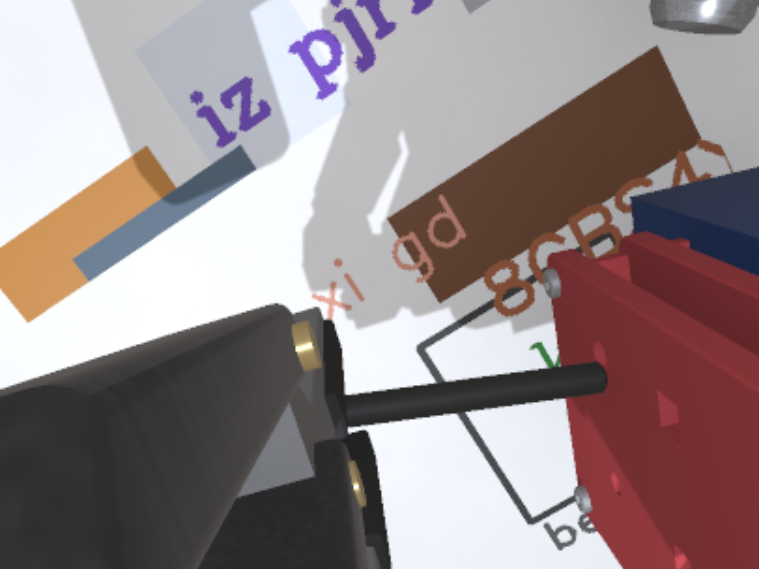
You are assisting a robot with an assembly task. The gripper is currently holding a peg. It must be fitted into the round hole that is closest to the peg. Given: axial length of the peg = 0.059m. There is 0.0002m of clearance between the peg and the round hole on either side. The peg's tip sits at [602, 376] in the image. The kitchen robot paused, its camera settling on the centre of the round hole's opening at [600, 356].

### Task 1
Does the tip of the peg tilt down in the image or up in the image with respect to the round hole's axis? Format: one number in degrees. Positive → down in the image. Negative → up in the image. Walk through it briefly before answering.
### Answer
Tip at [602, 376]
30 mm back along its center line: [429, 400]
If it were straight, that would be at [430, 415]
The difference has a component of 15.0 px up in the image
At about 5.88 px/mm, that's 15.0 / 5.88 = 2.6 mm
Its back end leans asin(2.6 / 30) = 5° that way, so its tip points down in the image
Answer: 5

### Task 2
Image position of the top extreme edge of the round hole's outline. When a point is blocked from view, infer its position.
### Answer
[595, 339]

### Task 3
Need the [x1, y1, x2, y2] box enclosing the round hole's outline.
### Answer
[593, 339, 607, 373]

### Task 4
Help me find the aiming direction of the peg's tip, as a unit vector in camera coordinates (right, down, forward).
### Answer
[0.99, -0.13, 0.03]

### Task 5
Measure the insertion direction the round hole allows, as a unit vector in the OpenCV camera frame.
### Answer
[0.97, -0.22, -0.05]

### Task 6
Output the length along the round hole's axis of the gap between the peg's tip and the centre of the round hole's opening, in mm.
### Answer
0.4

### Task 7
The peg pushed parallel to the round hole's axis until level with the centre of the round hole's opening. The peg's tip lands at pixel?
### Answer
[604, 376]

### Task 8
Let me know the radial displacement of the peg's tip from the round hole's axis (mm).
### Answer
3.5
